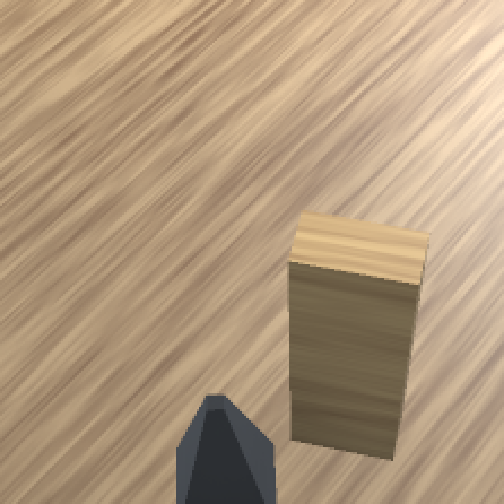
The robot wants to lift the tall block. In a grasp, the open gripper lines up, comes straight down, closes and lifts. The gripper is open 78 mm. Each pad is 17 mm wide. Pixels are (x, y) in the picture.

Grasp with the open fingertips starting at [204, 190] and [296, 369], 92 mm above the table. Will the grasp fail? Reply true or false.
true
